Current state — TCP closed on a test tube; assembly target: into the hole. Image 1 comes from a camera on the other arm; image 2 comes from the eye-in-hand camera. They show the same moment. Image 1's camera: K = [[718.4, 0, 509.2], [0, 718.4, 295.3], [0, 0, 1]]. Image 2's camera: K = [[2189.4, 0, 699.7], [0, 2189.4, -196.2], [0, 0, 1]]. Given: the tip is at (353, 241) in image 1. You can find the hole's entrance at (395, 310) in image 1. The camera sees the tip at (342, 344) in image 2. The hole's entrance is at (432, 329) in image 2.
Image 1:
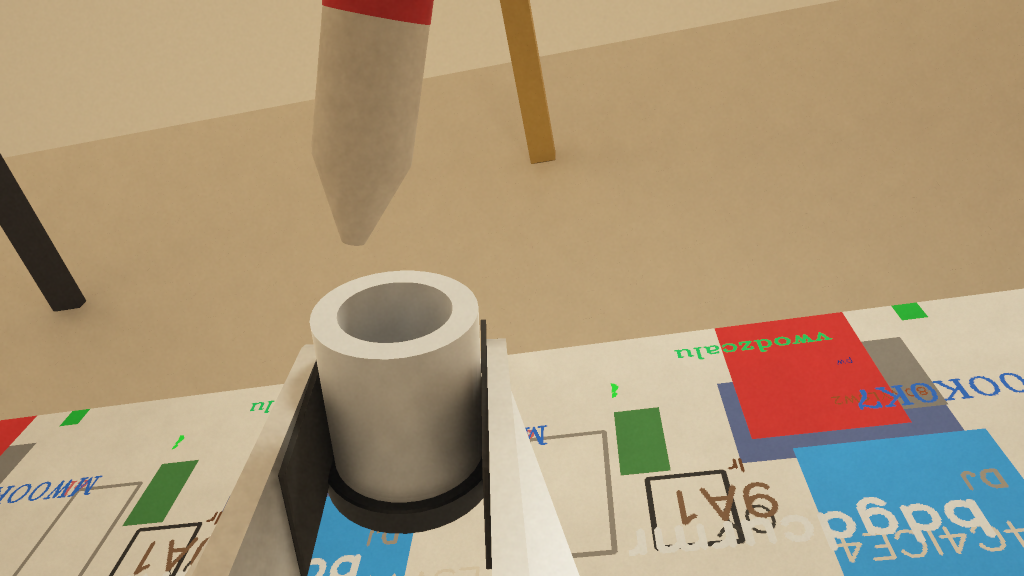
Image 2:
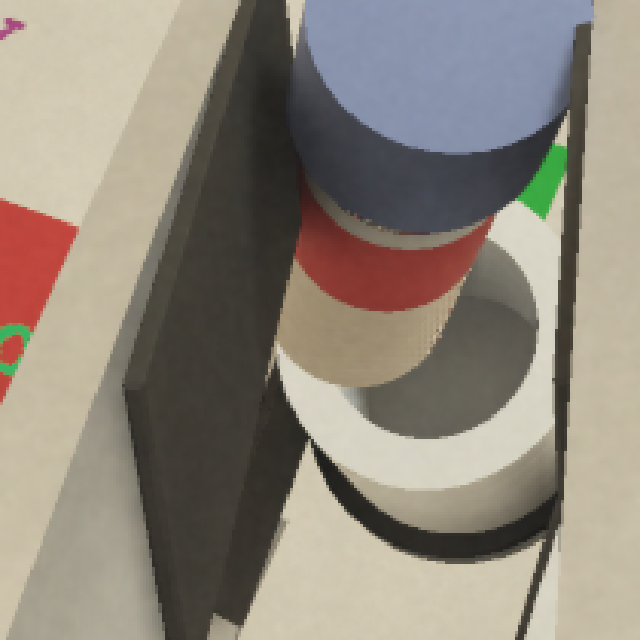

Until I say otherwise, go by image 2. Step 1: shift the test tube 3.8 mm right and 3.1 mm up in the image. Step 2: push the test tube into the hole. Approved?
Not yet. Tilt the test tube's tail end 13° left and 5° down in the image, pivoting on its tip. Then make that move, and push it straight in.
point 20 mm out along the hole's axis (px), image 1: (376, 137)
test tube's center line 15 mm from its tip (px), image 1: (369, 89)
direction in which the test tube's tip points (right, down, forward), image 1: [-0.18, 0.91, 0.36]
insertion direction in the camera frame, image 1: [0.01, 0.86, 0.51]
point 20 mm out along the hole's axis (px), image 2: (393, 248)
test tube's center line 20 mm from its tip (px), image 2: (382, 223)
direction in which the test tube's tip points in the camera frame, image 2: [-0.23, 0.50, 0.84]
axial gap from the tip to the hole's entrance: 10.7 mm
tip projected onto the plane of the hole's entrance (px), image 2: (367, 381)
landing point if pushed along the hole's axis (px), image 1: (365, 330)
